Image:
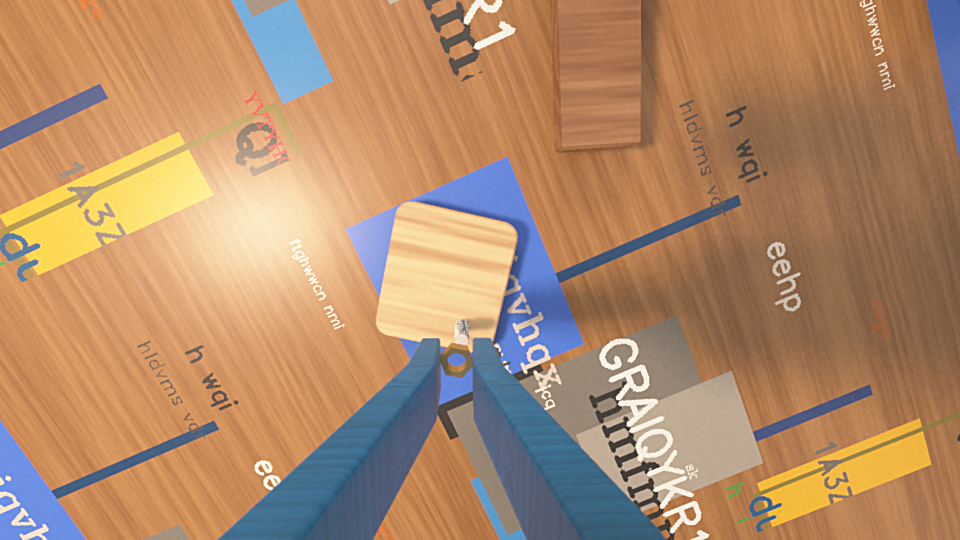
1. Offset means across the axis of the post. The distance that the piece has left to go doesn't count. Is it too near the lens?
Yes

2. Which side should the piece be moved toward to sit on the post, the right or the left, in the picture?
right

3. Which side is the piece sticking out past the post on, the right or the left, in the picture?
left

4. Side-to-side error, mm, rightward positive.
-1.5 mm
